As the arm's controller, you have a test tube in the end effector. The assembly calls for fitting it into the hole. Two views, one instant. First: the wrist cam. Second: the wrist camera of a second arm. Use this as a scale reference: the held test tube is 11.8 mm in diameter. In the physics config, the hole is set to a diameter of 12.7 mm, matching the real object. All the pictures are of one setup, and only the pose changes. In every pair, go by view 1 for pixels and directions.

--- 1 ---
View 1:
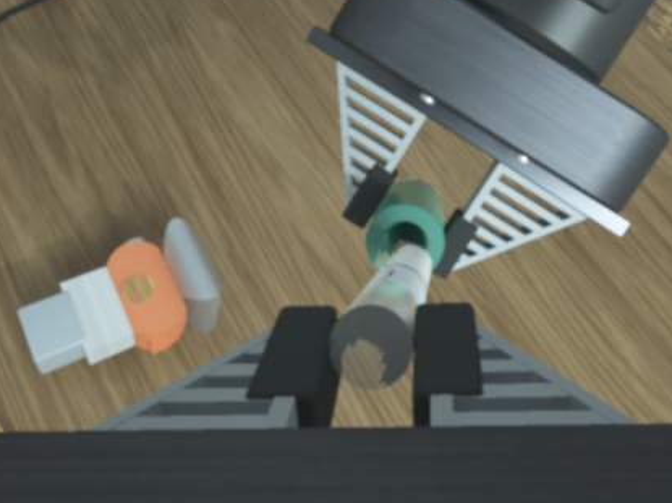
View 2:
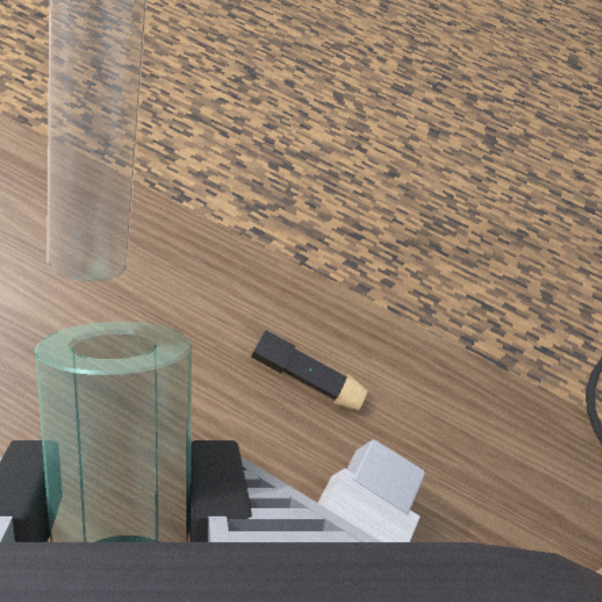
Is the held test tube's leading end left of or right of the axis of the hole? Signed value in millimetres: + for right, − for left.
3
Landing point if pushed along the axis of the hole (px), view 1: (412, 254)
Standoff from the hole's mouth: 11 mm

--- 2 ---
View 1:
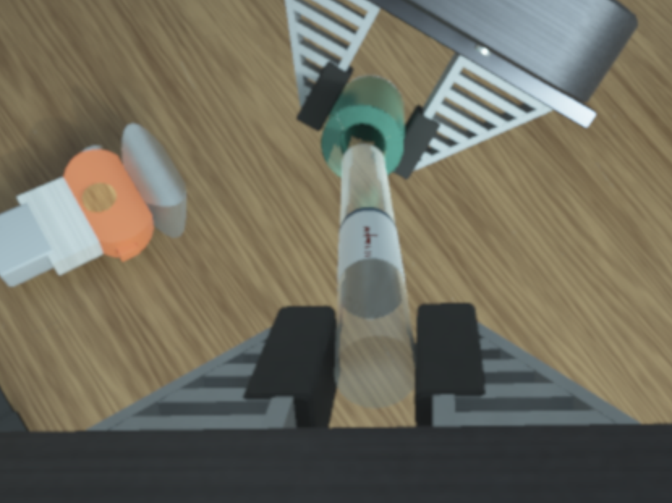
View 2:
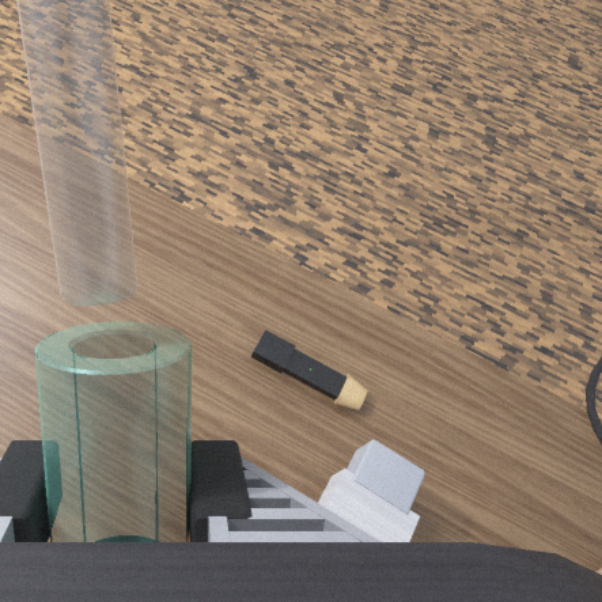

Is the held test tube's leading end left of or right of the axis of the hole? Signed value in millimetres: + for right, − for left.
1
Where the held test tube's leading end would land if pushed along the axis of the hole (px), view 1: (364, 155)
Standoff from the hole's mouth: 7 mm

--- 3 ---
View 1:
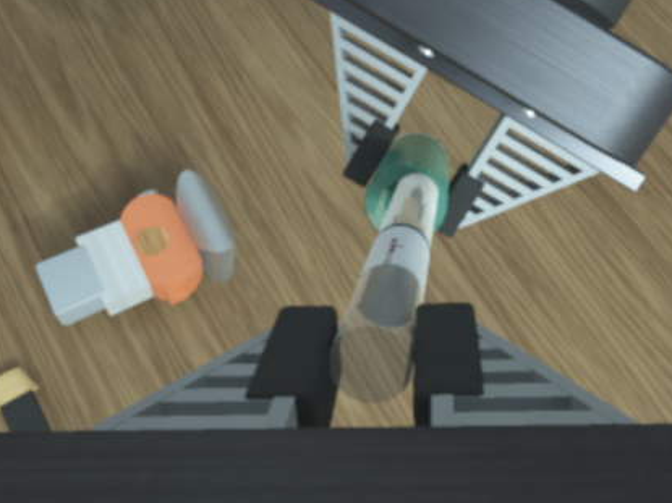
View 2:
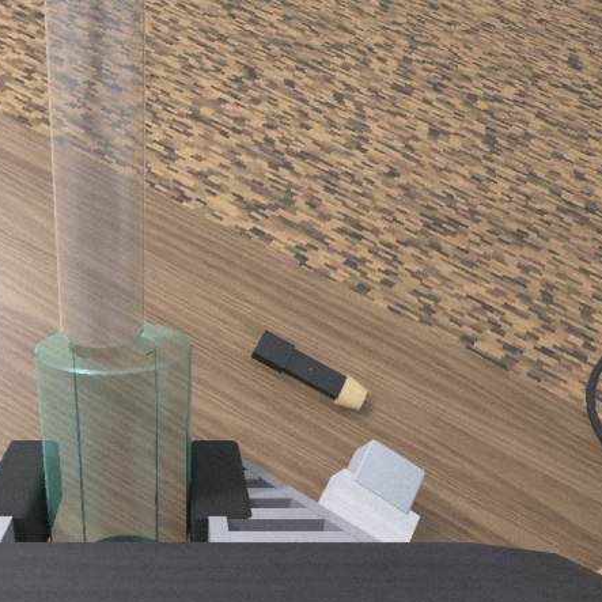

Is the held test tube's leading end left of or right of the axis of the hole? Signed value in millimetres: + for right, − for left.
2
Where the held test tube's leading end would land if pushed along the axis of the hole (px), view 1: (417, 190)
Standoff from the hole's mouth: 3 mm

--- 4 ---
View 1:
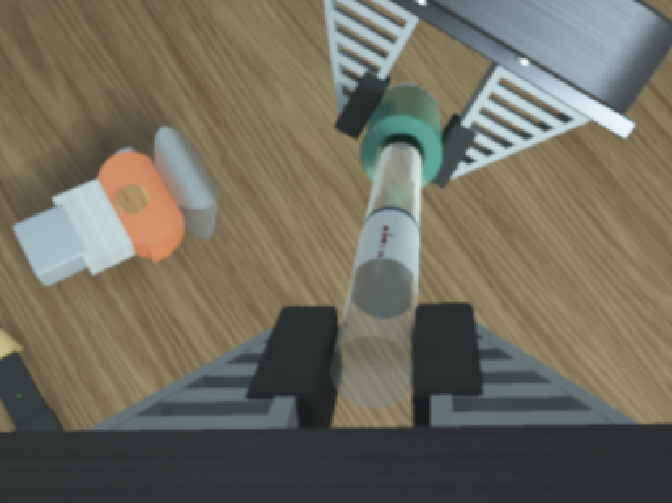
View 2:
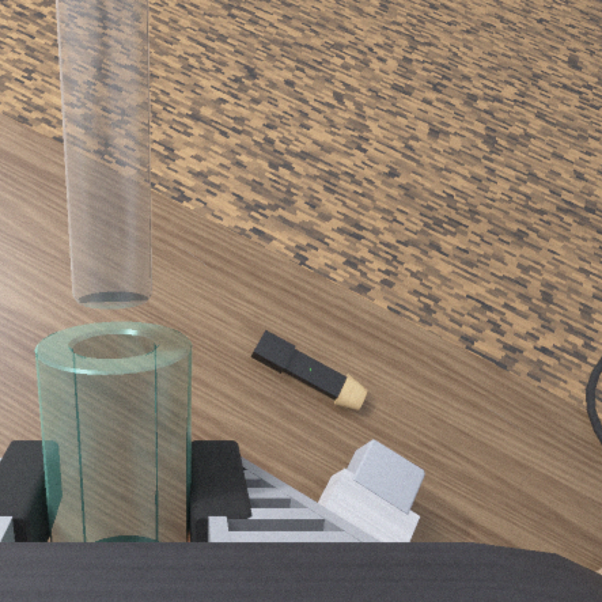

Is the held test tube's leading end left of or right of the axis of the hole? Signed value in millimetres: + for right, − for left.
0
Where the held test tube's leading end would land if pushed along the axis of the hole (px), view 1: (401, 155)
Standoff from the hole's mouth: 7 mm

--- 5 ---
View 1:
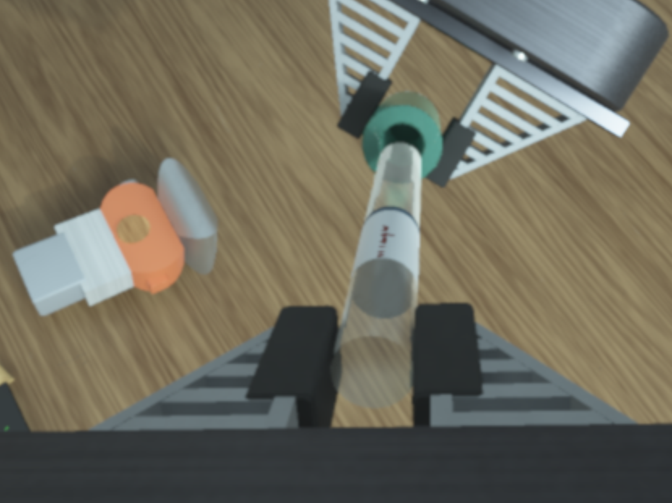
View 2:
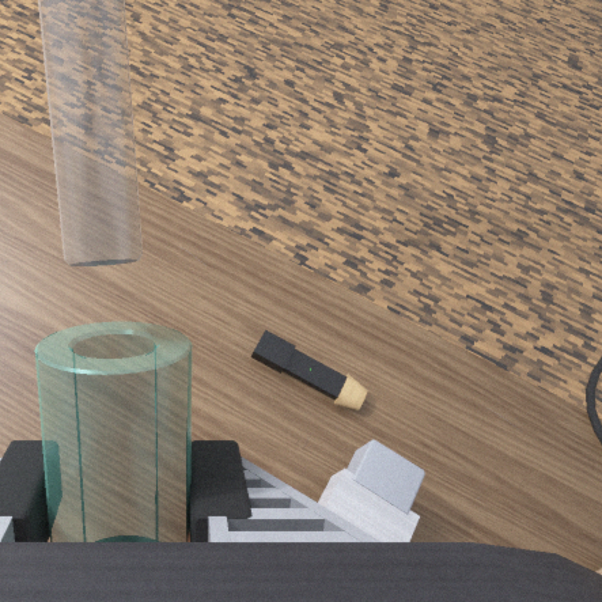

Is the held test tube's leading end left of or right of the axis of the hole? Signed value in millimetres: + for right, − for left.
0
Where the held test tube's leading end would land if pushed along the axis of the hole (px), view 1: (401, 154)
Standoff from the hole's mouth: 12 mm

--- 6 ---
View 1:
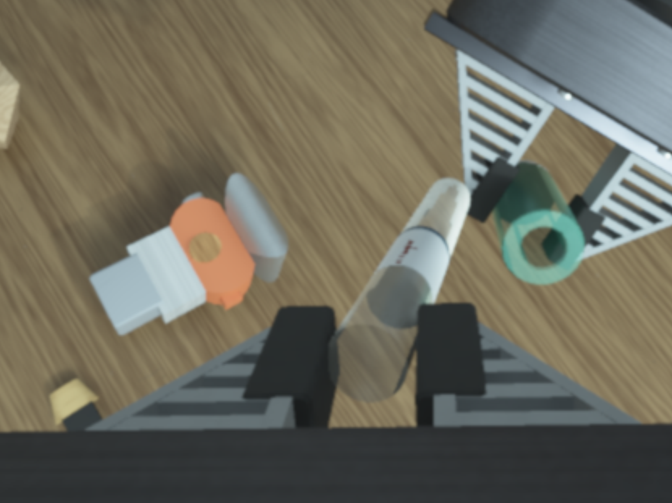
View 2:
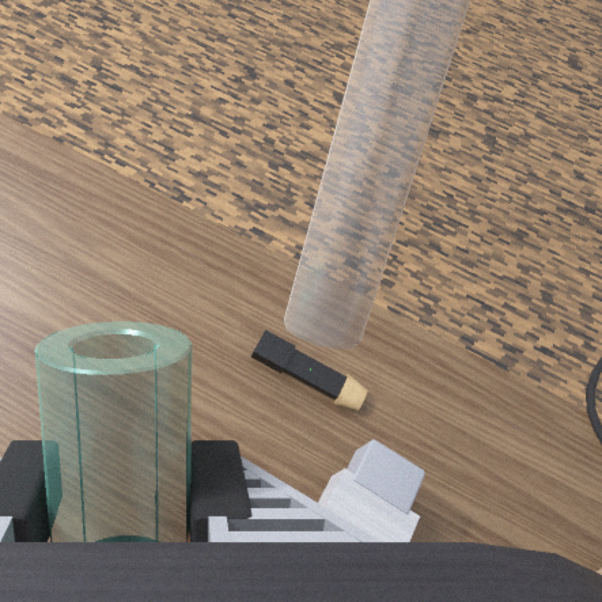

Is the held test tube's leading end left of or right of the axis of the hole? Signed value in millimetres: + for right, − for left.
-22
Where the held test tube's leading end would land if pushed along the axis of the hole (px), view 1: (449, 196)
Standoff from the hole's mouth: 1 mm
